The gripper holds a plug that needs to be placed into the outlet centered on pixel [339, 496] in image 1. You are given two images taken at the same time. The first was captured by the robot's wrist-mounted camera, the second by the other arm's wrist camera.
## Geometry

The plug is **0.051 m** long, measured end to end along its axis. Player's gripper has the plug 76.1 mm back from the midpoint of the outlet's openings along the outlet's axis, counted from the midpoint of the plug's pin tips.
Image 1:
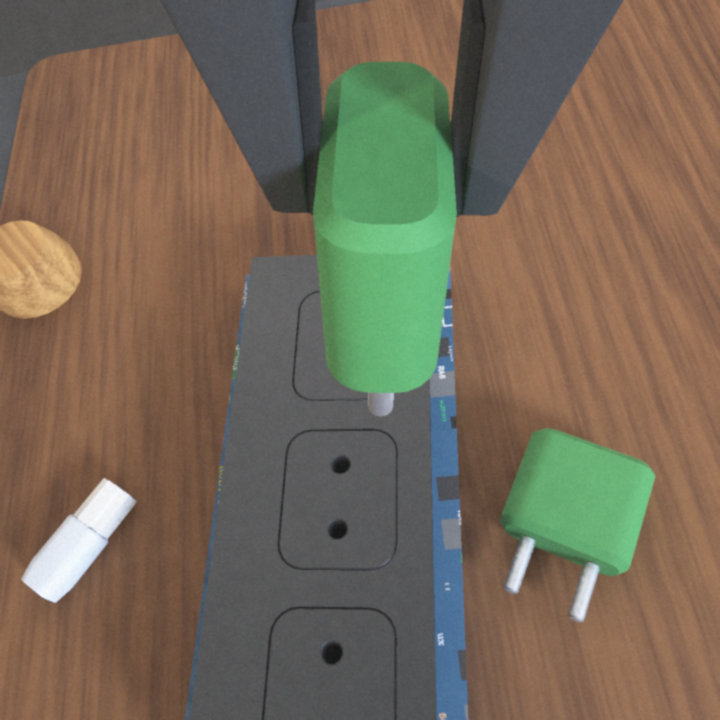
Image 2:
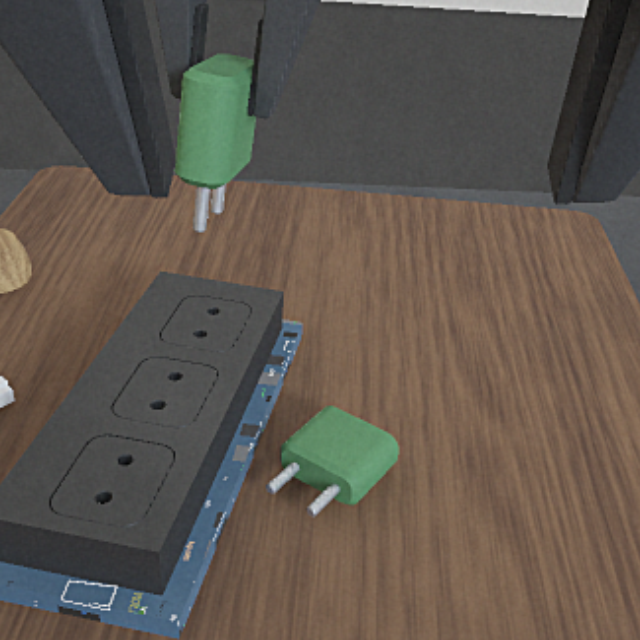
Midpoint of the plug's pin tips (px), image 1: (381, 364)
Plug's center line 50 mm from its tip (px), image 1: (386, 137)
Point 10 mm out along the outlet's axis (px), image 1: (334, 484)
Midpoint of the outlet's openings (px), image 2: (166, 390)
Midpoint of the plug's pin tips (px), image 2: (207, 220)
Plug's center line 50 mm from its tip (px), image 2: (225, 66)
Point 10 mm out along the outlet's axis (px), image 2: (165, 369)
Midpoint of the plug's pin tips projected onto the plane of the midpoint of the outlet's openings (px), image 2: (211, 398)
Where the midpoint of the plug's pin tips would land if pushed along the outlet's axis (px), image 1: (403, 495)
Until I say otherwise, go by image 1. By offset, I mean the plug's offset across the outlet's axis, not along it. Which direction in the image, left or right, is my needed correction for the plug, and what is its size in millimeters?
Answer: Left, 17.4 mm
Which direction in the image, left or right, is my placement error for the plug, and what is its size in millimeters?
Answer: Right, 17.4 mm
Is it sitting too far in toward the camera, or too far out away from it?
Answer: Too far in toward the camera
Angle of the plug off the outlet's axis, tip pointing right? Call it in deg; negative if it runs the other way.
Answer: -7
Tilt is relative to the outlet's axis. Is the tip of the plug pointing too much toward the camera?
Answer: Yes
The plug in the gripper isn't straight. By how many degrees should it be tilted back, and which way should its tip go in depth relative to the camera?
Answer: 5°, tip away from the camera
